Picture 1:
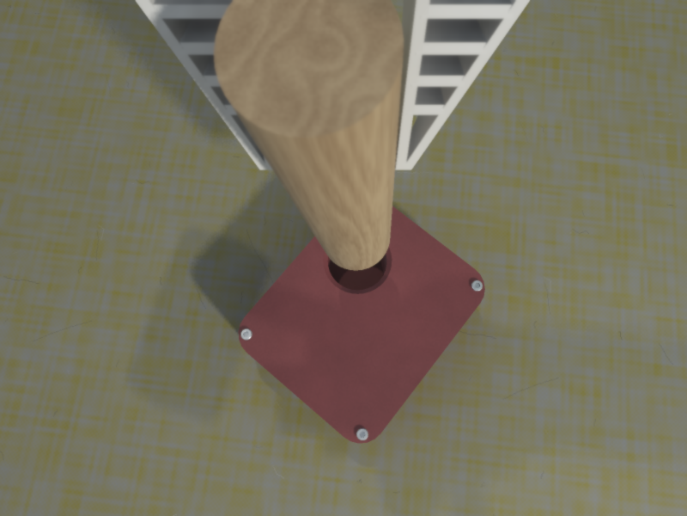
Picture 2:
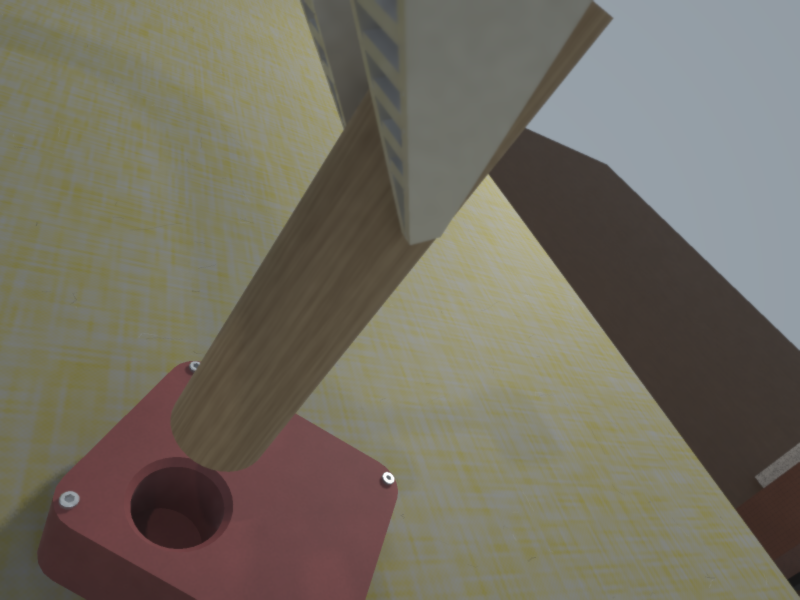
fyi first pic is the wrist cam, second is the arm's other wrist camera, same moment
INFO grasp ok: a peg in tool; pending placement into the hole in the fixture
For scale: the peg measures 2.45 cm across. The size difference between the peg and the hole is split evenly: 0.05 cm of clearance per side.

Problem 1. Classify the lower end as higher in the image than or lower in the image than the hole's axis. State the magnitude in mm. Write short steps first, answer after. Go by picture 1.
Lower end at x=355, y=236, hole at x=357, y=259
Gap along the axis ≈ 35.4 mm
Pushed straight in, it lands at x=353, y=259
Its miss has a component of 0.1 px up in the image
Scale that way ≈ 2.29 px/mm
Offset = 0.1 / 2.29 = 0.0 mm
Answer: 0.0 mm
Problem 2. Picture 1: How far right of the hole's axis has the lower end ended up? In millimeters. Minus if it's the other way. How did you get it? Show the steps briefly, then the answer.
Lower end at x=355, y=236, hole at x=357, y=259
Gap along the axis ≈ 35.4 mm
Pushed straight in, it lands at x=353, y=259
Its miss has a component of 3.5 px left
Scale that way ≈ 2.35 px/mm
Offset = 3.5 / 2.35 = 1.5 mm
Answer: -1.5
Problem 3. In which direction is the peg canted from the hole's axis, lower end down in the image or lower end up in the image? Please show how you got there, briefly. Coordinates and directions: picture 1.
Lower end at x=355, y=236
50 mm back along its center line: x=346, y=197
If it were straight, that would be at x=360, y=183
The difference has a component of 13.8 px down in the image
At about 3.59 px/mm, that's 13.8 / 3.59 = 3.8 mm
Its back end leans asin(3.8 / 50) = 4° that way, so its lower end points up in the image
Answer: up
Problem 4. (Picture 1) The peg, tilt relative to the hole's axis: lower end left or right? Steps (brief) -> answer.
Lower end at x=355, y=236
50 mm back along its center line: x=346, y=197
If it were straight, that would be at x=360, y=183
The difference has a component of 14.5 px left
At about 3.82 px/mm, that's 14.5 / 3.82 = 3.8 mm
Its back end leans asin(3.8 / 50) = 4° that way, so its lower end points right
Answer: right
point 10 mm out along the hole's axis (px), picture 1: x=358, y=254
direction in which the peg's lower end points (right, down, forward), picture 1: [0.08, 0.16, 0.98]
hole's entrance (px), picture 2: x=180, y=501
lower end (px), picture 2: x=220, y=426
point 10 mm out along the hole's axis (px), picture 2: x=191, y=481
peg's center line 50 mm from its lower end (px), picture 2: x=318, y=289
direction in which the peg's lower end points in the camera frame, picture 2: [-0.55, 0.67, 0.51]
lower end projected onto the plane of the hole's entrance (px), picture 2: x=181, y=506
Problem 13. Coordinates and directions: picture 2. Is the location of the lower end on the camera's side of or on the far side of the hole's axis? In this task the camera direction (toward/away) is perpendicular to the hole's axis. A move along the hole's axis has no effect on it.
camera's side
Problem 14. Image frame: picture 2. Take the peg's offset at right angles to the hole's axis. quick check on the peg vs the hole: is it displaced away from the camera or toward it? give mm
toward the camera, 1.3 mm
